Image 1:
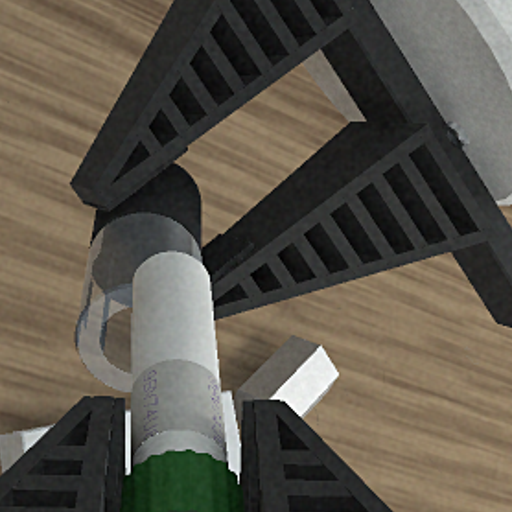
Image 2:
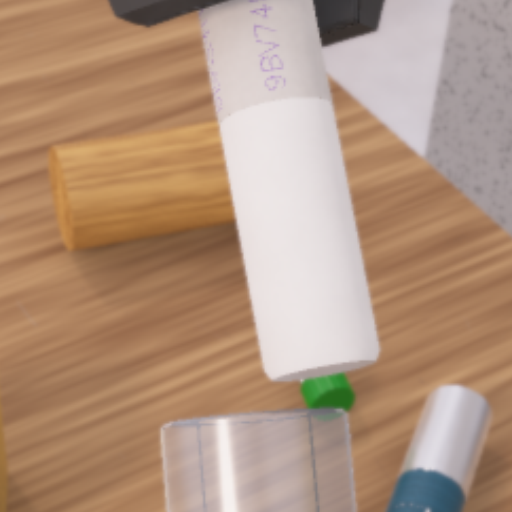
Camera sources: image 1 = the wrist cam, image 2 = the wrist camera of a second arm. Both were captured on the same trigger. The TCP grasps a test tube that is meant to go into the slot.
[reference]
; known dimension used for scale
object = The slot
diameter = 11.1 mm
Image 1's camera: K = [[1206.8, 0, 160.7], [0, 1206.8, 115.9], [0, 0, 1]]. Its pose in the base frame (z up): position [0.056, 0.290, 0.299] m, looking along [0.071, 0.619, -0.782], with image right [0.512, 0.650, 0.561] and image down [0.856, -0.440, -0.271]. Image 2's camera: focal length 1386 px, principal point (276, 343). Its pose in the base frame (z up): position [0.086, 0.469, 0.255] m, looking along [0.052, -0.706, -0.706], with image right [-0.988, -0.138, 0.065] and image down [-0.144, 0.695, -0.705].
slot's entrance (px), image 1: (138, 340)
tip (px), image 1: (171, 281)
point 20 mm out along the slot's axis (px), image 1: (131, 426)
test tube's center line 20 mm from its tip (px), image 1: (175, 374)
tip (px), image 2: (324, 371)
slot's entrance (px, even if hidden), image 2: (253, 417)
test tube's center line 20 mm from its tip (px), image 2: (284, 158)
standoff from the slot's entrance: 3.0 mm
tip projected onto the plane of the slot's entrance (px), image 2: (327, 404)
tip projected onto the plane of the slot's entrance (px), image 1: (171, 270)
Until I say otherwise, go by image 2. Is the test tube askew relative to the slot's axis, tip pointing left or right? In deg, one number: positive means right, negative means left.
+5.4
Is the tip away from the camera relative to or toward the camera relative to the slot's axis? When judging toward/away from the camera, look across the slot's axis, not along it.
toward
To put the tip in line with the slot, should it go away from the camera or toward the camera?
away
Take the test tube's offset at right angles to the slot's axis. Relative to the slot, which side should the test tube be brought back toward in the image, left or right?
Left
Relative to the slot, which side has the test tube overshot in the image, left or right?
Right
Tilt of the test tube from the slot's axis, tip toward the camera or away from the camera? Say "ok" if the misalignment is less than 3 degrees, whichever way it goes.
ok
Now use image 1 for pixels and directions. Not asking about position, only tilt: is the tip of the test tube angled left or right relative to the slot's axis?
left
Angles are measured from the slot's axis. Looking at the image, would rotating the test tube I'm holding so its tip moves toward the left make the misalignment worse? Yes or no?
Yes
